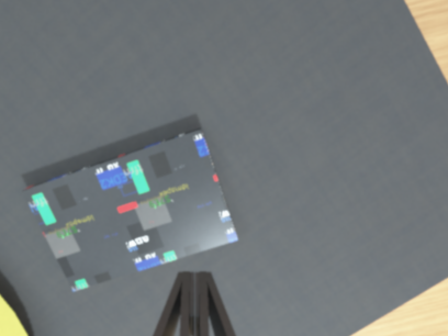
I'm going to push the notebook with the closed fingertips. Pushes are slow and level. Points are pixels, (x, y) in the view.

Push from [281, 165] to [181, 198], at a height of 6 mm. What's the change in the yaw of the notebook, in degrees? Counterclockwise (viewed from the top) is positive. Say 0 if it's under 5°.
0
